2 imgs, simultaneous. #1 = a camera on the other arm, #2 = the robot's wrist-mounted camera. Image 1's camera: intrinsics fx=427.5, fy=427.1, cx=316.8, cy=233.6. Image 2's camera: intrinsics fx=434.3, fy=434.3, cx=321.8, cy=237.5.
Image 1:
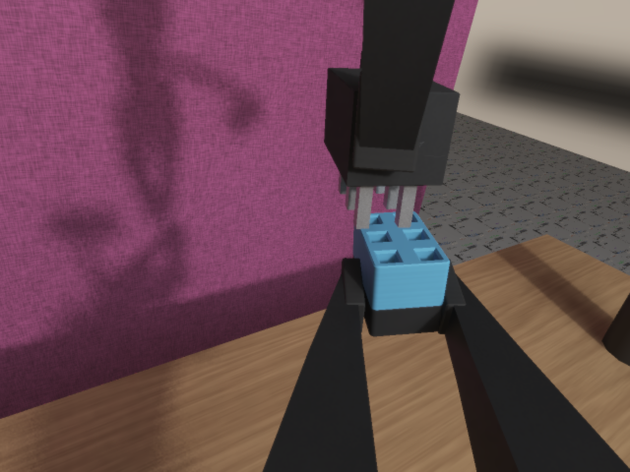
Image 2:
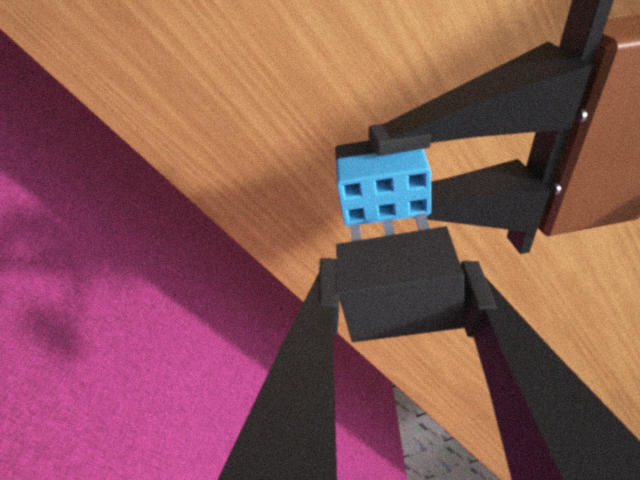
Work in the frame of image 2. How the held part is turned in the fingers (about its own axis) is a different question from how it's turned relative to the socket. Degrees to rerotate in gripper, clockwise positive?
+13.5°
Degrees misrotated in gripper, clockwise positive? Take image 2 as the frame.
-13.5°
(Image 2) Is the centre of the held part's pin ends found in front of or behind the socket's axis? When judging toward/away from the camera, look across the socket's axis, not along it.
Behind
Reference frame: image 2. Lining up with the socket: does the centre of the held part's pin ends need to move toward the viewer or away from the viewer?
Toward
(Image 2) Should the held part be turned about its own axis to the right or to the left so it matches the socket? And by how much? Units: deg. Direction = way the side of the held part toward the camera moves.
2.2 deg right
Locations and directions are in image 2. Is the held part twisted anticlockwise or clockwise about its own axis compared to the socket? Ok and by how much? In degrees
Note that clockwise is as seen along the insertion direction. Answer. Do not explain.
2.2 deg anticlockwise
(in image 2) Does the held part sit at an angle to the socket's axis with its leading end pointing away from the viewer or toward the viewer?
Away
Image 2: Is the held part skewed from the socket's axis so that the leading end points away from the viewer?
Yes
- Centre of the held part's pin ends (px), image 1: (371, 207)
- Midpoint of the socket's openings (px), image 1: (397, 235)
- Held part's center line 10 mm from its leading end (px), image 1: (374, 176)
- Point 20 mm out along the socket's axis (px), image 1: (403, 176)
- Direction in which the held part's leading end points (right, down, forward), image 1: [-0.04, 0.88, 0.48]
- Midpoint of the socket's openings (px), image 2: (385, 199)
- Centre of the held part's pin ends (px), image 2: (389, 235)
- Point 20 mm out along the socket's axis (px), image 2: (391, 234)
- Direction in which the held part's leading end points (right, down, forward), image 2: [0.00, -0.64, 0.77]
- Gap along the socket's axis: 10.4 mm
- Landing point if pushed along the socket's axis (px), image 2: (386, 217)
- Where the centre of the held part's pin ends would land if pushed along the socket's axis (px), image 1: (369, 236)
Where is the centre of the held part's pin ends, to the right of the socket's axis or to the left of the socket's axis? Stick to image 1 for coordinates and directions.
Left
